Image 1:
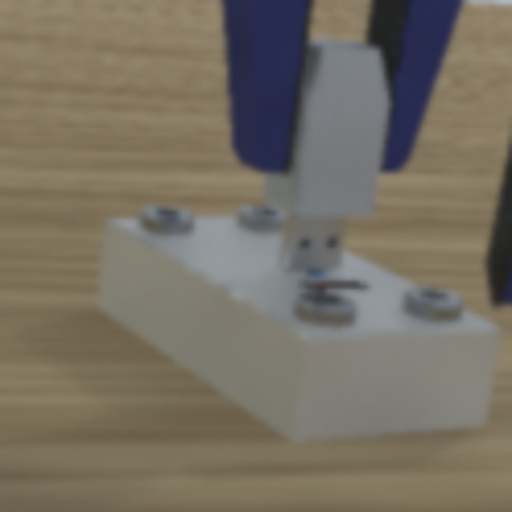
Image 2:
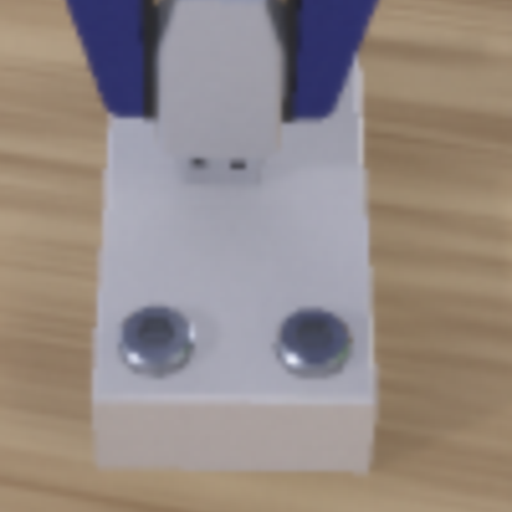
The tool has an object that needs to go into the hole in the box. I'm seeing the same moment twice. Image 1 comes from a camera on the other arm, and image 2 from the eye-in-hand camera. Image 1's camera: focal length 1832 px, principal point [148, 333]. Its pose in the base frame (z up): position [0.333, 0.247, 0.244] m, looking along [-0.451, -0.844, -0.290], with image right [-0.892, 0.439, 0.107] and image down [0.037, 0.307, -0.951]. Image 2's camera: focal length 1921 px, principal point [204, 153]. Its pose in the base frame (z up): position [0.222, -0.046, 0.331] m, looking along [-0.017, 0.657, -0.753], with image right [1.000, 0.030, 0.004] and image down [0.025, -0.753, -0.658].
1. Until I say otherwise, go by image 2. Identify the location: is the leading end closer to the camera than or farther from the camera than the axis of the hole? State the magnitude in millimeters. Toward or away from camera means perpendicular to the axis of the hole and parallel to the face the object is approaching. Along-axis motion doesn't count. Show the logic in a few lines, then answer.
Image 2: leading end at [218, 176], hole at [220, 133]
Image 1: leading end at [309, 267], hole at [335, 285]
Let g be the gap along the axis, d the offset away from image 2's camera, and s the offset to the right in image 2
s ≈ -0.1 mm
In image 2 it looks -4.1 mm out along the axis: 0.67 g + 0.75 d = -4.1
In image 1 it looks 1.7 mm out along the axis: 0.97 g - 0.21 d - 0.14 s = 1.7
Solving: g = 0.5 mm, d = -5.9 mm
Final answer: 5.9 mm closer
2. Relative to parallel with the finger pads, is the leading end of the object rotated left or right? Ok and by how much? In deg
0 deg
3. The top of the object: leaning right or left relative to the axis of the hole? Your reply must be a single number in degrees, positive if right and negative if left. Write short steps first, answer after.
Leading end at [218, 176]
20 mm back along its center line: [220, 28]
If it were straight, that would be at [220, 28]
The difference has a component of 0.0 px left
At about 11.39 px/mm, that's 0.0 / 11.39 = 0.0 mm
Its top leans asin(0.0 / 20) = 0° that way
Final answer: 0
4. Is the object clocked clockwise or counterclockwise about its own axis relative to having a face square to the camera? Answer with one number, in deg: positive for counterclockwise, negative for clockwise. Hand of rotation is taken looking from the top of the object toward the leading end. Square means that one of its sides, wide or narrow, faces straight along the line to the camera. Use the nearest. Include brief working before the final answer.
Across its leading end, its midline runs from [175, 176] to [261, 177]
Square to the camera, that would run from [175, 176] to [261, 177]
So it's rolled about 0°
Final answer: 0
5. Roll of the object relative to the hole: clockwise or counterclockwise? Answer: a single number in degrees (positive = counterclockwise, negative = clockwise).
0
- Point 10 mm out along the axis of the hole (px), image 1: [347, 200]
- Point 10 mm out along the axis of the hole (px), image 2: [221, 62]
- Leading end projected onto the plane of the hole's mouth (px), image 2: [218, 179]
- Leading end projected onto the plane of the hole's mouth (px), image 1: [308, 271]
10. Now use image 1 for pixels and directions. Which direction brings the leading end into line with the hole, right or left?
Right
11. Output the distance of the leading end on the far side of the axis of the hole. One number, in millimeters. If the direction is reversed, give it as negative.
5.0
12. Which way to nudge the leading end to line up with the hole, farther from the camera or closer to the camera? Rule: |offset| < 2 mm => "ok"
Closer
